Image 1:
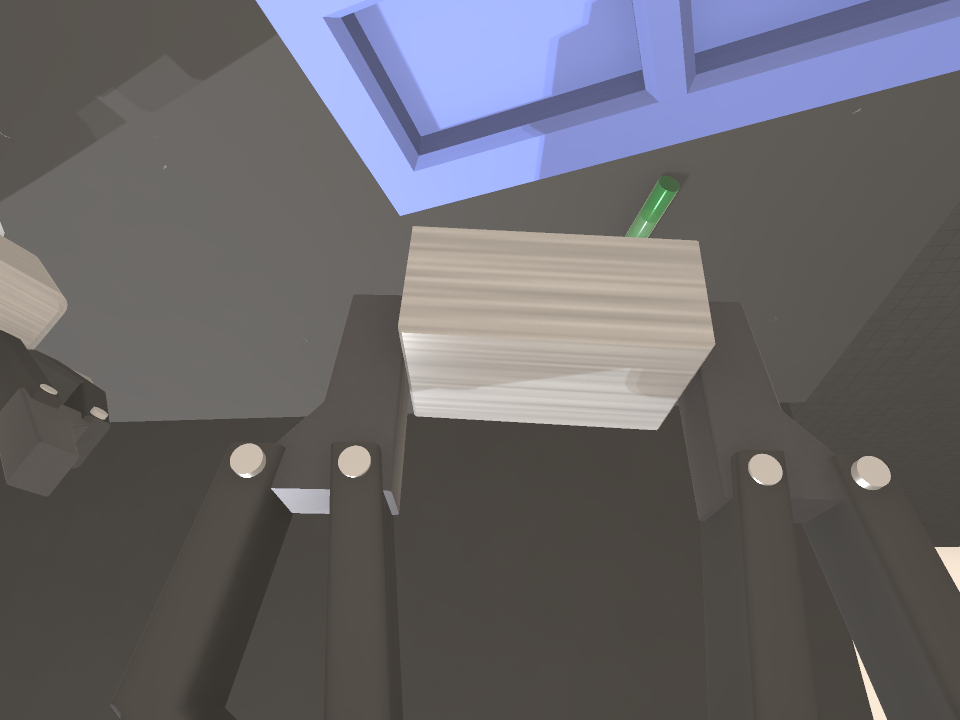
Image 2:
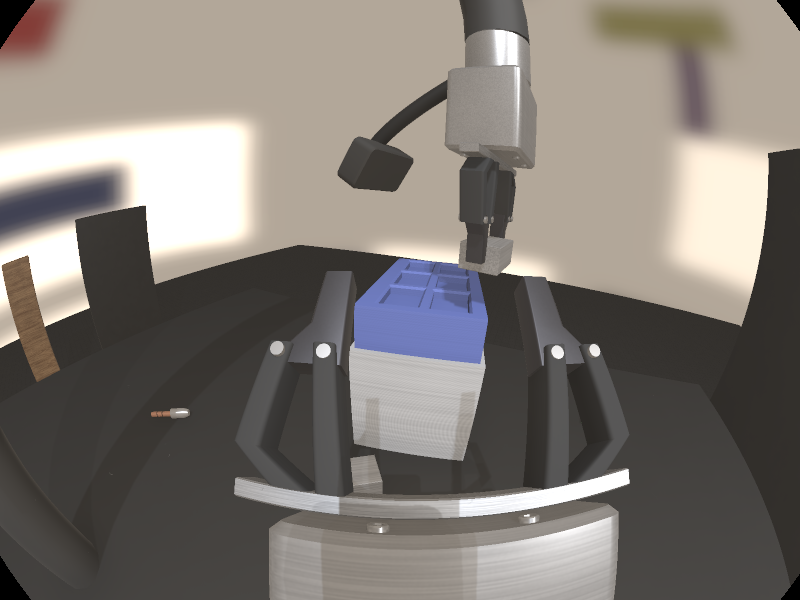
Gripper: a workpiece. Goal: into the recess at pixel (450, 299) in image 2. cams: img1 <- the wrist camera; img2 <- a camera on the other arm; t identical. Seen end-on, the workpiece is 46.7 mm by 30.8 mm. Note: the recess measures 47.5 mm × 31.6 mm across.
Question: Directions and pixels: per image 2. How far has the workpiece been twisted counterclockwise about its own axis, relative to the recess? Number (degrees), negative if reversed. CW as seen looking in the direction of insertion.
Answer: -21
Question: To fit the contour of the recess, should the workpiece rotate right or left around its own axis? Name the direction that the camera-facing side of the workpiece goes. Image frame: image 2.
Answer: Right
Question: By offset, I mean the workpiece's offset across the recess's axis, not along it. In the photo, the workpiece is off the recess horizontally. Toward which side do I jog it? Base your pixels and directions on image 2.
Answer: The left side
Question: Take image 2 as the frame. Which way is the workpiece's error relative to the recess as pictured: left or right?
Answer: Right
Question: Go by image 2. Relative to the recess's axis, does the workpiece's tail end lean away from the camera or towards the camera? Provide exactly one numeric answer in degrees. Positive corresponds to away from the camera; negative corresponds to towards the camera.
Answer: -2
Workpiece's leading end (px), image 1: x=544, y=287
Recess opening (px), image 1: x=500, y=61
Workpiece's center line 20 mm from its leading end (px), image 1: x=544, y=382
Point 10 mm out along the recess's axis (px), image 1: x=500, y=97
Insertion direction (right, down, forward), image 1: [0.03, -0.86, 0.51]
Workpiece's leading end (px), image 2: x=486, y=265
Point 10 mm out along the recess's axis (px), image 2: x=451, y=288
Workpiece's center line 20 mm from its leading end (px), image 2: x=488, y=241
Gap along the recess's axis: 32 mm
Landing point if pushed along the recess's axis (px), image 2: x=481, y=303
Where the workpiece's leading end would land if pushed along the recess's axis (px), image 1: x=539, y=167
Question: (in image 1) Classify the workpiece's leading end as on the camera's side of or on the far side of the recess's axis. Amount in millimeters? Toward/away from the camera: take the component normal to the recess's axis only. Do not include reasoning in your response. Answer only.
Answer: Far side, 25 mm
